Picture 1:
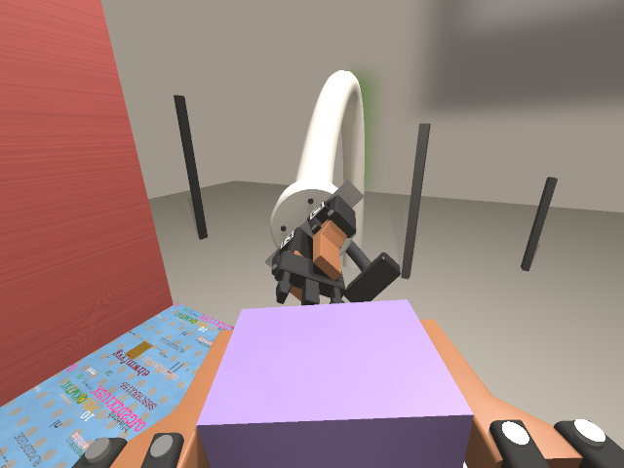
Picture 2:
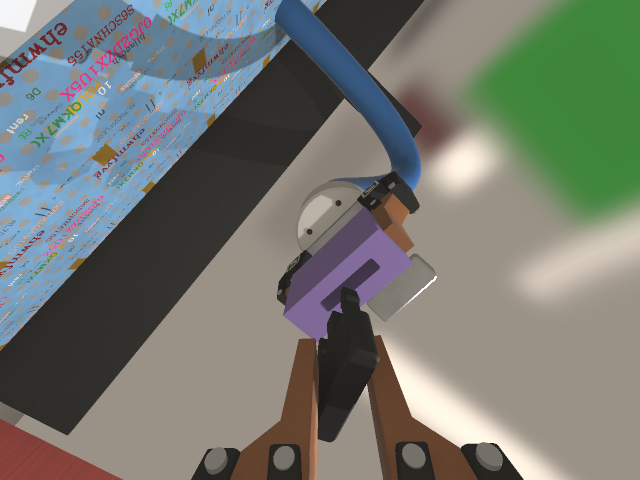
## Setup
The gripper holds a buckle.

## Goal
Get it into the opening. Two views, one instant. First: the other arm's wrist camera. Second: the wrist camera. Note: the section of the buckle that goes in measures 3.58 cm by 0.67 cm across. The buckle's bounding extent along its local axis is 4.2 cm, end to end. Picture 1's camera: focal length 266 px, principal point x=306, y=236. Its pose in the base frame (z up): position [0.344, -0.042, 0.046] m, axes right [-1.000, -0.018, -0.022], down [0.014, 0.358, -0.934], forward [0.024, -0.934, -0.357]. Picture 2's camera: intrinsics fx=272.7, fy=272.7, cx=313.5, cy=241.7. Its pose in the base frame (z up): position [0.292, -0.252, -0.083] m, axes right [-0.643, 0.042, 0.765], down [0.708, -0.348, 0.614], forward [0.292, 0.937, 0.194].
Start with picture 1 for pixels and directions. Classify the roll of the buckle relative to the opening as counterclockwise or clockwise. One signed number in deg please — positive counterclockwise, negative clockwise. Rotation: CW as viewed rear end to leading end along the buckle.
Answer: 25
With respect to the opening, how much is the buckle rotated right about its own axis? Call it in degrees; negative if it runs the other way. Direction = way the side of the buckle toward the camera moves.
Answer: 25
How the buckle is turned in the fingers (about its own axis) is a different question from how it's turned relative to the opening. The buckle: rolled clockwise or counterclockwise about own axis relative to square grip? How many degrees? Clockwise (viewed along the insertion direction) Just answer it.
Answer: 24 degrees clockwise
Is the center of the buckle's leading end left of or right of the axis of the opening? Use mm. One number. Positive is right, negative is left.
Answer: -9.6
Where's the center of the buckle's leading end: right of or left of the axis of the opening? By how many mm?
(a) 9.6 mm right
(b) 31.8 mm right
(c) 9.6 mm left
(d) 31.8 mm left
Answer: c
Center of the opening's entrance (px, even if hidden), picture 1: x=333, y=329
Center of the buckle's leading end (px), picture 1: x=310, y=306
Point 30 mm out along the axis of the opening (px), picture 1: x=328, y=290
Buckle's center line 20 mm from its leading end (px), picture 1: x=310, y=284
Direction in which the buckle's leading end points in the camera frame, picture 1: [-0.02, 0.36, -0.93]
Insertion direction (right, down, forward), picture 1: [-0.02, 0.36, -0.93]
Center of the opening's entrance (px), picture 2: x=348, y=286
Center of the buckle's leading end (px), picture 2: x=336, y=318
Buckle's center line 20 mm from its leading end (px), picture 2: x=338, y=349
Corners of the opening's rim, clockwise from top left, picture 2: x=318, y=303, x=371, y=257, x=381, y=267, x=328, y=312
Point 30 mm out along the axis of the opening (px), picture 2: x=354, y=324
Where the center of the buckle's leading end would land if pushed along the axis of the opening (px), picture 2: x=335, y=298
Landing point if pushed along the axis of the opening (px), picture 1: x=310, y=330
